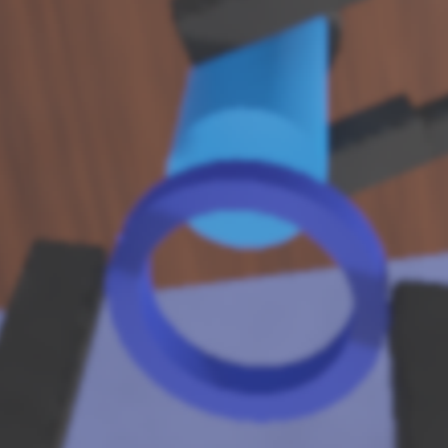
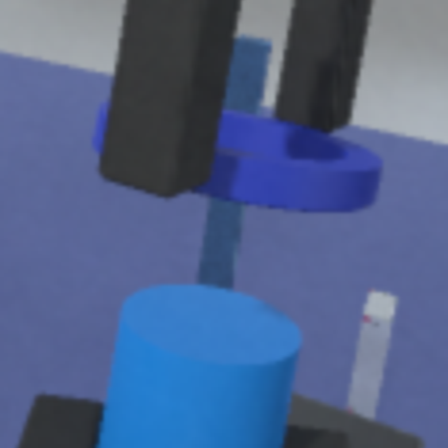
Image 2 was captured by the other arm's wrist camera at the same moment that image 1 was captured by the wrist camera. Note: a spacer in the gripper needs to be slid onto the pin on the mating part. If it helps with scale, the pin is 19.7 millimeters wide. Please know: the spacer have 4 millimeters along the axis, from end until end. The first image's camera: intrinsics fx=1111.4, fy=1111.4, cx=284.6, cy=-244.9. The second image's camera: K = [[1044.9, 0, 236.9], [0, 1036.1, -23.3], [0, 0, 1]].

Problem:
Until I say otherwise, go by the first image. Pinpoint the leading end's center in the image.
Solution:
(251, 277)
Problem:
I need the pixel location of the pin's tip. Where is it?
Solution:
(246, 178)
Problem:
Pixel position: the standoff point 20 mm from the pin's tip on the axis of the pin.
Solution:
(232, 294)
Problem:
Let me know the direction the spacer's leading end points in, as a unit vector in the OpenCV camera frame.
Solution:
[0.12, -0.25, 0.96]
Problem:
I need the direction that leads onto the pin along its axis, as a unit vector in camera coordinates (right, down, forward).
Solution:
[0.04, -0.25, 0.97]
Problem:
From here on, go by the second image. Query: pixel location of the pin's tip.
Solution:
(211, 321)
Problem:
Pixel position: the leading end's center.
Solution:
(233, 170)
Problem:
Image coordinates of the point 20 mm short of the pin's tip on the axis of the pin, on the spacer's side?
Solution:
(243, 144)
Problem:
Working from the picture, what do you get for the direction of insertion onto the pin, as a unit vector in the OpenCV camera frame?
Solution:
[-0.17, 0.98, 0.08]
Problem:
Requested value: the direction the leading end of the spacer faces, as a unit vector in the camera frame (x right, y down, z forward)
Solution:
[-0.19, 0.98, 0.01]
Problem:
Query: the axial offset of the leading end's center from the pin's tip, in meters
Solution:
0.0175
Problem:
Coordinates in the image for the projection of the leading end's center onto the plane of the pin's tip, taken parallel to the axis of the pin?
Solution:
(206, 327)
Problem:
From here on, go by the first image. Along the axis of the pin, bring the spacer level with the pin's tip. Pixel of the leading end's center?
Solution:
(261, 179)
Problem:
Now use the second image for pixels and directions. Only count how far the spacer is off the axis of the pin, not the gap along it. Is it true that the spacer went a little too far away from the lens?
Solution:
No
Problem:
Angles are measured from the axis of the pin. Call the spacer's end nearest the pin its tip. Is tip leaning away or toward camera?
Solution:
toward
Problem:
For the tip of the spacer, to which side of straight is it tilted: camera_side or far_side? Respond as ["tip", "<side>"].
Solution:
["tip", "camera_side"]
